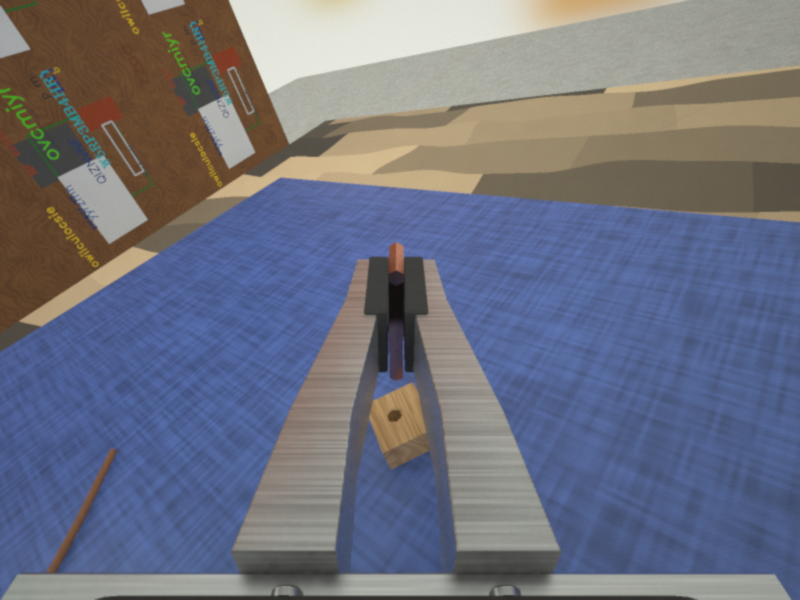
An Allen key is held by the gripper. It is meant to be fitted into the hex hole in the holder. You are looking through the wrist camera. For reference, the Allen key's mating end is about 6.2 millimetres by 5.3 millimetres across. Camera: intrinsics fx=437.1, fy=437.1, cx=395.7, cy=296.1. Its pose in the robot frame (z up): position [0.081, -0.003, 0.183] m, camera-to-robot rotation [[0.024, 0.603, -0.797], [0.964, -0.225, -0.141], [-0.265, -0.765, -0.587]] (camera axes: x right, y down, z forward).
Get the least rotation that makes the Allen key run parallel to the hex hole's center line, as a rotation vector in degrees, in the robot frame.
[15, 3, 0]
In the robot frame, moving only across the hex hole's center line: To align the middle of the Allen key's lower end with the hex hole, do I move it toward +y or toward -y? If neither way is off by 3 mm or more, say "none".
-y
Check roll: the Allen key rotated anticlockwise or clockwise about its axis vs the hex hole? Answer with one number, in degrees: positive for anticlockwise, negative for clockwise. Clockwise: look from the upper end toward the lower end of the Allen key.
-19
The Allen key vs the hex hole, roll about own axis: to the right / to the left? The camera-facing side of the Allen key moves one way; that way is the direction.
left
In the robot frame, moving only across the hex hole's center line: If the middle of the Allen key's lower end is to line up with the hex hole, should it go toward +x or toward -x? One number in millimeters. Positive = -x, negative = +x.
-5.8
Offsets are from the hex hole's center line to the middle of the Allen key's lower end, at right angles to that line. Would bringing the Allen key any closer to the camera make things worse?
No
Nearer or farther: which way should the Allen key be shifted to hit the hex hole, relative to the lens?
Nearer
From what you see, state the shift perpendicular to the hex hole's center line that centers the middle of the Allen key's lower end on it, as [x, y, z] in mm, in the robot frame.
[5.8, -5.5, 0.0]
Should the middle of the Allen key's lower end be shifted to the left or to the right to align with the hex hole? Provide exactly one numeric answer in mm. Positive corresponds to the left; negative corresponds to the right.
+7.0
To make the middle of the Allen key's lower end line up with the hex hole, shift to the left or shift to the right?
left
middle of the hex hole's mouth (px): [394, 414]
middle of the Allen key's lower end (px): [396, 376]
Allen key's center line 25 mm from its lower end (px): [396, 327]
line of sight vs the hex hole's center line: 40°
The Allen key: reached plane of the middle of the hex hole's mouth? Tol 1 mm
no
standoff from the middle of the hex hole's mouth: 16.2 mm
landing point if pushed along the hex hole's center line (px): [406, 401]
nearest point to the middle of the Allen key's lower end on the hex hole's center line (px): [383, 389]
